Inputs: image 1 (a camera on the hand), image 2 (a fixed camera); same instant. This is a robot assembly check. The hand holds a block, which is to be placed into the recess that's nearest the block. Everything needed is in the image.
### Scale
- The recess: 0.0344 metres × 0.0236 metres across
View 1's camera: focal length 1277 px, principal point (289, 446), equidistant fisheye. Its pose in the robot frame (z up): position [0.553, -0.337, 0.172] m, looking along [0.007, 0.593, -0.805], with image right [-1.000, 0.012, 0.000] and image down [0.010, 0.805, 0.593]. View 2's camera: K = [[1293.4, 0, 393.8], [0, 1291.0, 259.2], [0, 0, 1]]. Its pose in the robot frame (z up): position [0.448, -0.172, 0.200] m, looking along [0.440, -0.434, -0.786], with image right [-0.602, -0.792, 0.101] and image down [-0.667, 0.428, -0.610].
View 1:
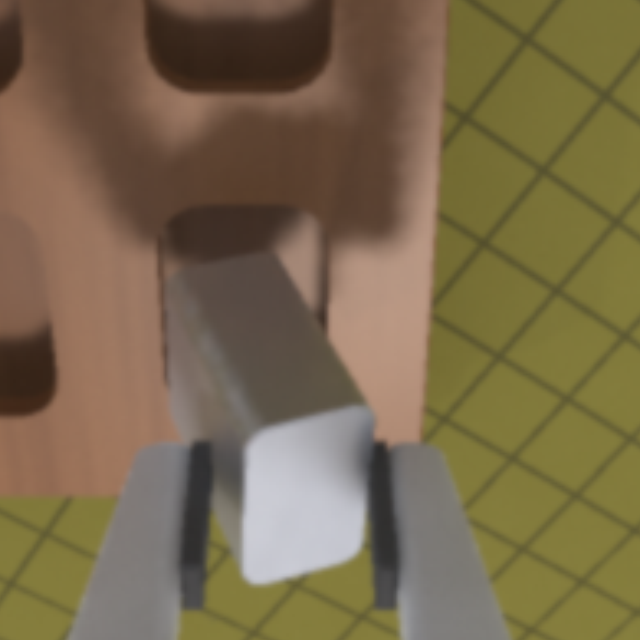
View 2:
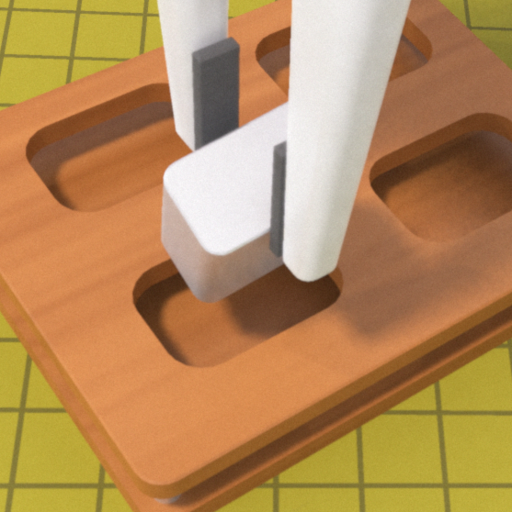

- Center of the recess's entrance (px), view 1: (244, 316)
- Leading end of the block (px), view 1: (223, 339)
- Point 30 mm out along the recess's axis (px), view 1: (237, 443)
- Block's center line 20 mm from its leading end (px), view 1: (276, 440)
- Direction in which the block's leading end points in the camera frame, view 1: [-0.35, -0.67, 0.65]
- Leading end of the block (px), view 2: (247, 232)
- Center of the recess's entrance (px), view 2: (239, 287)
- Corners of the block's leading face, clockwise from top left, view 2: (153, 231), (289, 157), (337, 232), (203, 310)
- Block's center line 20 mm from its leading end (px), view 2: (257, 195)
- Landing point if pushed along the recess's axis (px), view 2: (246, 271)
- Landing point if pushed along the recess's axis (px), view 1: (226, 297)
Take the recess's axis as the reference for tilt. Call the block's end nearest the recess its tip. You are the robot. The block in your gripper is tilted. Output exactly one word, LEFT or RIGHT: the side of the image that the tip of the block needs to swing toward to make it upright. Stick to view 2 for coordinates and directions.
RIGHT
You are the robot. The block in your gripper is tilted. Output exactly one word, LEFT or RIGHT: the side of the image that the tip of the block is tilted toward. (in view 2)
LEFT
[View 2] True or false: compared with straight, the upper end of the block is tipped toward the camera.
True
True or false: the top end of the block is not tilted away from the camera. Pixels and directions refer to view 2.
True
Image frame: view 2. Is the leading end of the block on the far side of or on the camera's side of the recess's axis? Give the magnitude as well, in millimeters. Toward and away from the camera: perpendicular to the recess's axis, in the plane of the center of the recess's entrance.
3.6 mm to the far side
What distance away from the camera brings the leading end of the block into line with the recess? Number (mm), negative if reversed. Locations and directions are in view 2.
-3.6
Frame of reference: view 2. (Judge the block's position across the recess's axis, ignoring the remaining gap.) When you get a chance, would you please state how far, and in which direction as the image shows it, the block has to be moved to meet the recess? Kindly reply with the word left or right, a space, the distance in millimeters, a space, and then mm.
left 1.2 mm
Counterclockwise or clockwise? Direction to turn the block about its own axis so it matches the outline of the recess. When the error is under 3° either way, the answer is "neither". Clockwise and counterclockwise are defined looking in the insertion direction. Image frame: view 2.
neither
